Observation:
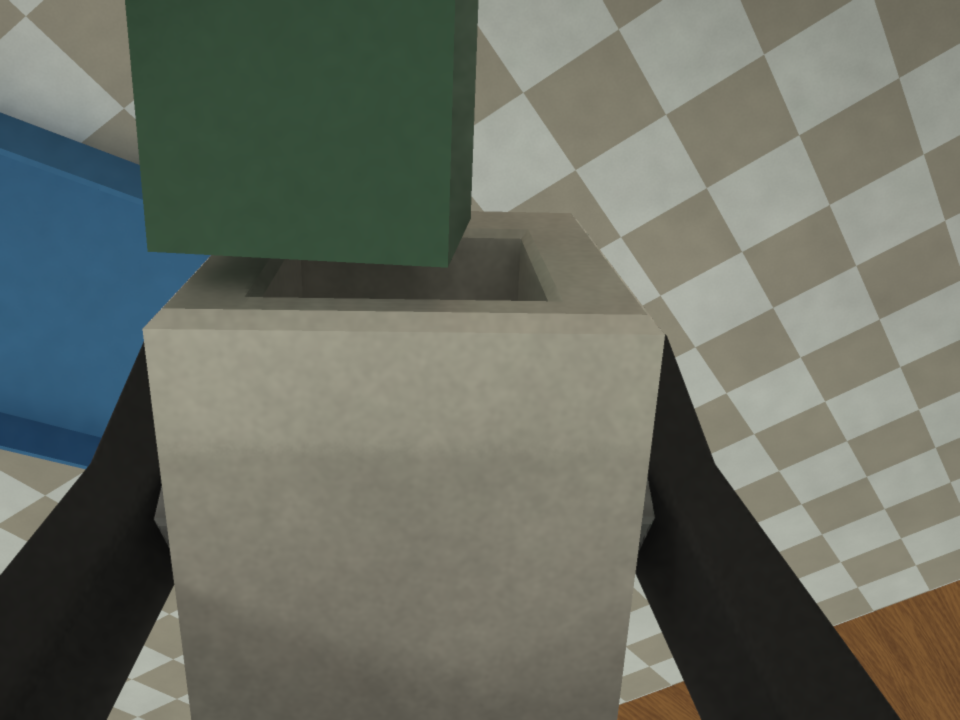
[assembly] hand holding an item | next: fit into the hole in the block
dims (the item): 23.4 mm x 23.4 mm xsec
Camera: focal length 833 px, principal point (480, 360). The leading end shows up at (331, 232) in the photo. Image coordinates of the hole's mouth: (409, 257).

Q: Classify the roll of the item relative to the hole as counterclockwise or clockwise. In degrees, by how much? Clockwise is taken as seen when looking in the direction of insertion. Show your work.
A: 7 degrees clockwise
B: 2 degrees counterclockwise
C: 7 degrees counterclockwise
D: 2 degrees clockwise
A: Across its leading end, its midline runs from (204, 226) to (460, 239)
Matched to the hole, that would run from (199, 229) to (461, 236)
So it's rolled about 7° clockwise
Final answer: A
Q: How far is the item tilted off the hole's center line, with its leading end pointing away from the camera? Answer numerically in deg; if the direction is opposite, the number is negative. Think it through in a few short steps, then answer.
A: Leading end at (331, 232)
10 mm back along its center line: (329, 117)
If it were straight, that would be at (327, 118)
The difference has a component of 0.7 px farther from the camera
At about 1.34 px/mm, that's 0.7 / 1.34 = 0.5 mm
Its back end leans asin(0.5 / 10) = 3° that way, so its leading end points closer to the camera
Final answer: -3
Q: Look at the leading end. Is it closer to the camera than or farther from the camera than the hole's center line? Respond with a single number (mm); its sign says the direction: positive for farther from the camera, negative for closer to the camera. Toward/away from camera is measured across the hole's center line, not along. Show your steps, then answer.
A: Leading end at (331, 232), hole at (409, 257)
Gap along the axis ≈ 2.7 mm
Pushed straight in, it lands at (332, 262)
Its miss has a component of 4.5 px closer to the camera
Scale that way ≈ 2.84 px/mm
Offset = 4.5 / 2.84 = 1.6 mm
Final answer: -1.6
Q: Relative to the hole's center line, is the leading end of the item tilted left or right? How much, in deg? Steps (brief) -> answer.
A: Leading end at (331, 232)
10 mm back along its center line: (329, 117)
If it were straight, that would be at (327, 118)
The difference has a component of 1.5 px right
At about 11.78 px/mm, that's 1.5 / 11.78 = 0.1 mm
Its back end leans asin(0.1 / 10) = 1° that way, so its leading end points left
Final answer: 1 degree left
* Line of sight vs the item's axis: 80 degrees
